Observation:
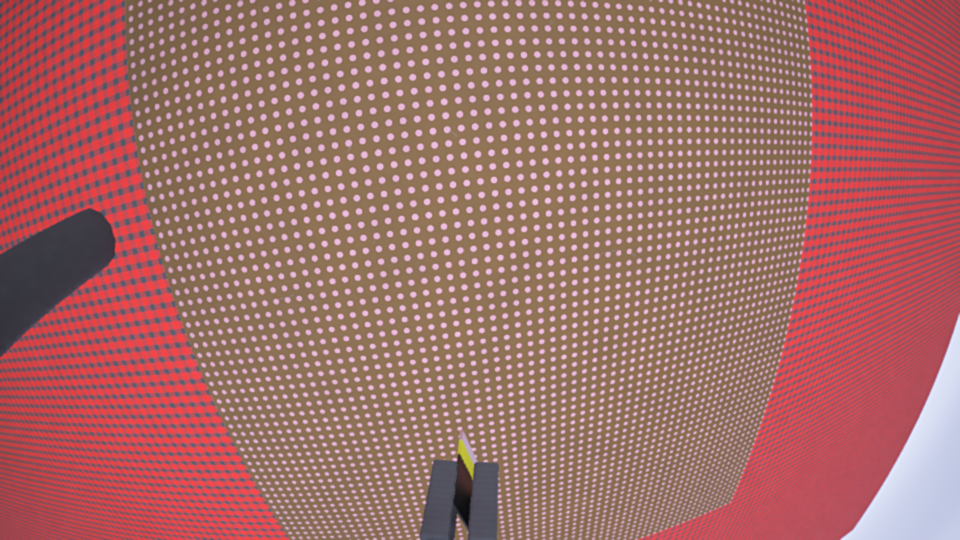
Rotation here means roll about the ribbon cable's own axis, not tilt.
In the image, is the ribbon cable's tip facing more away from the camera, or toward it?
Away
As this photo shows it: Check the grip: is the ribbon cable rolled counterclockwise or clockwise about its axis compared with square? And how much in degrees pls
Counterclockwise, 18°
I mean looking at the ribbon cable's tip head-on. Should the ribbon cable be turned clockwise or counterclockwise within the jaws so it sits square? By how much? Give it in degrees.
Counterclockwise, 18°
